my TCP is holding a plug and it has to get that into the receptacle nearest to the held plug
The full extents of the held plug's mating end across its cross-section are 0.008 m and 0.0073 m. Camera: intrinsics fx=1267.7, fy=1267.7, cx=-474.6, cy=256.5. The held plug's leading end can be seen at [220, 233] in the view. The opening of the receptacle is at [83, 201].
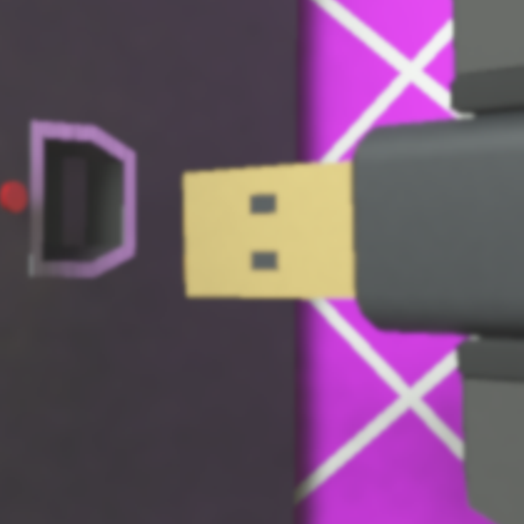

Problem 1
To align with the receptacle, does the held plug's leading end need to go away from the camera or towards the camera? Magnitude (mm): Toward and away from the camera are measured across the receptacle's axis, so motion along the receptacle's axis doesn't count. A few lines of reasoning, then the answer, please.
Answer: Tip at [220, 233], receptacle at [83, 201]
Gap along the axis ≈ 7.6 mm
Pushed straight in, it lands at [125, 236]
Its miss has a component of 40.1 px away from the camera
Scale that way ≈ 10.01 px/mm
Offset = 40.1 / 10.01 = 4.0 mm
=> Towards, 4.0 mm
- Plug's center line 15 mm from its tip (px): [462, 226]
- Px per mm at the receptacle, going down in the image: 14.0
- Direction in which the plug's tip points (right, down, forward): [-0.41, 0.01, 0.91]
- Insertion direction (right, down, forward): [-0.41, 0.01, 0.91]
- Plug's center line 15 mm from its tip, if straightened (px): [462, 226]
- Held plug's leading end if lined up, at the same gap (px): [177, 195]
